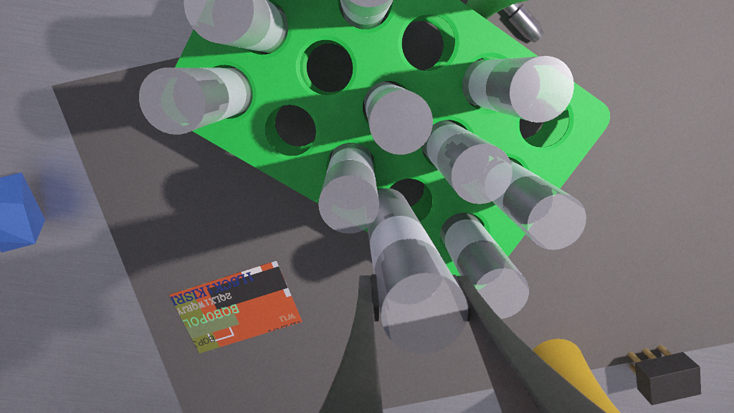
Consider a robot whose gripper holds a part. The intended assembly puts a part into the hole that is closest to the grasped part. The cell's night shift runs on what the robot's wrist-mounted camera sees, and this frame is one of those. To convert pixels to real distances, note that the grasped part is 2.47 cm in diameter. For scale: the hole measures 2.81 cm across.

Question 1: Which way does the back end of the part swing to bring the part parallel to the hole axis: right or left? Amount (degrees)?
left, 2°

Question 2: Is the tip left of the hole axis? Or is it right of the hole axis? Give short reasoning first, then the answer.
Tip at [386, 209], hole at [408, 202]
Gap along the axis ≈ 4.7 mm
Pushed straight in, it lands at [385, 206]
Its miss has a component of 23.1 px left
Scale that way ≈ 1.73 px/mm
Offset = 23.1 / 1.73 = 13.4 mm
=> left

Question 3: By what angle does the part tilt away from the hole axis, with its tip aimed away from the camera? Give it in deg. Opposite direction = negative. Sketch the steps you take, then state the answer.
Tip at [386, 209]
50 mm back along its center line: [395, 233]
If it were straight, that would be at [393, 241]
The difference has a component of 6.8 px toward the camera
At about 2.03 px/mm, that's 6.8 / 2.03 = 3.3 mm
Its back end leans asin(3.3 / 50) = 4° that way, so its tip points away from the camera
=> 4

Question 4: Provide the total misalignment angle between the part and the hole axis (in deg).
4°
